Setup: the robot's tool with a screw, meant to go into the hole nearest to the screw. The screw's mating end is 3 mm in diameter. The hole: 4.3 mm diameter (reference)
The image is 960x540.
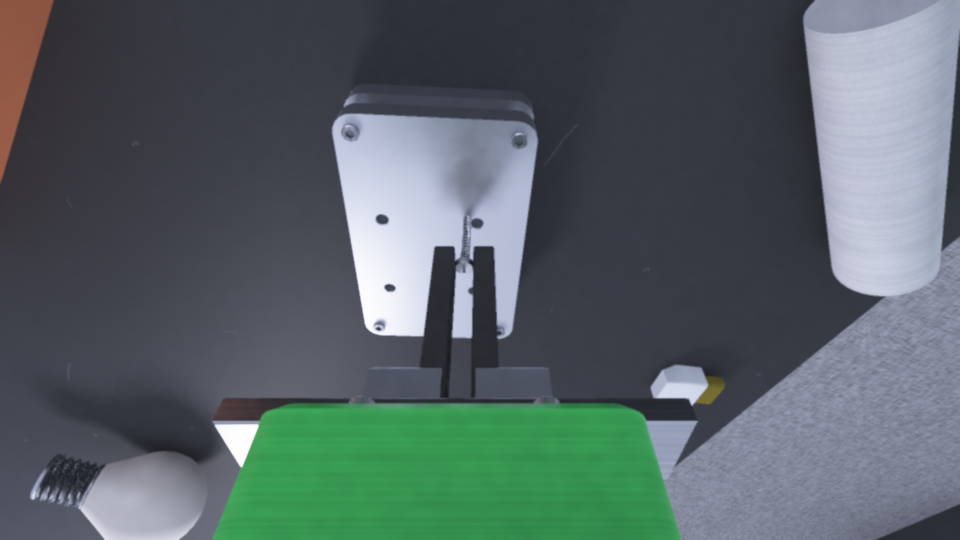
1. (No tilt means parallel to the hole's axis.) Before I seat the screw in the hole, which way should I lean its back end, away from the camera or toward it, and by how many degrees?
Toward the camera, by 4 degrees.
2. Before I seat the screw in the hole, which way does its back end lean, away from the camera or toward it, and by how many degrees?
Away from the camera, by 4 degrees.
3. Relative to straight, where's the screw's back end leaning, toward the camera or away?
It's leaning away from the camera.
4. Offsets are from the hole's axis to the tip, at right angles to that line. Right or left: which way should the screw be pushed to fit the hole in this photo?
It should be pushed to the right.
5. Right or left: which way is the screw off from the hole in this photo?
It's off to the left.
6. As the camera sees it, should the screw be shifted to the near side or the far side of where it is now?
the far side
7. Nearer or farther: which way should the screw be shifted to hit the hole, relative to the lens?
Farther
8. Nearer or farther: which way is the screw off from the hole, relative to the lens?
Nearer
